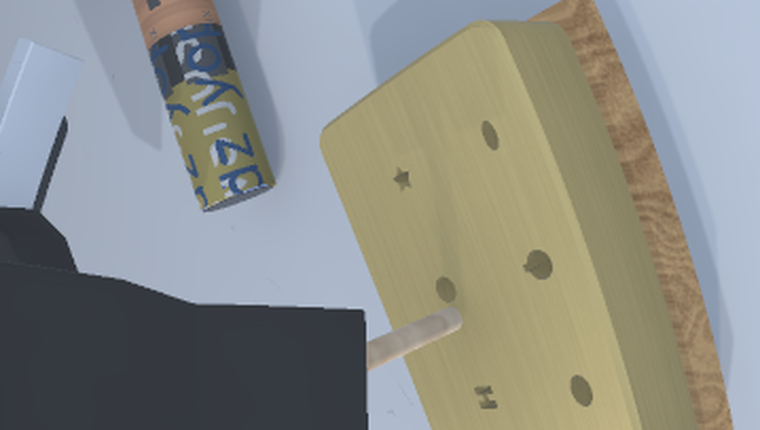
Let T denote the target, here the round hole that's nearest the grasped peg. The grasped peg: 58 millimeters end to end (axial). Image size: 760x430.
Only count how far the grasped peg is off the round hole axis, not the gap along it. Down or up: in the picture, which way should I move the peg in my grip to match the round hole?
up
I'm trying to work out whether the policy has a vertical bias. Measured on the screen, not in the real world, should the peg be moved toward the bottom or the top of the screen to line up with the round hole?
Top
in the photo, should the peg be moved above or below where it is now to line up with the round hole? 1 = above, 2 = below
1
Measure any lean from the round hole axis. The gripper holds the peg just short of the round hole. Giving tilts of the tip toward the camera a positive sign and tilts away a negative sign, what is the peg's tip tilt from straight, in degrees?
-3°
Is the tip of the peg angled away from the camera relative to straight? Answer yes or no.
yes
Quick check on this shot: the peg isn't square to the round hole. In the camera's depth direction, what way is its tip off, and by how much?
Away from the camera, 3°
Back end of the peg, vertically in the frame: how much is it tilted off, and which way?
2°, up
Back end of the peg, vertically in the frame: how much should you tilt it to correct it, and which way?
2°, down
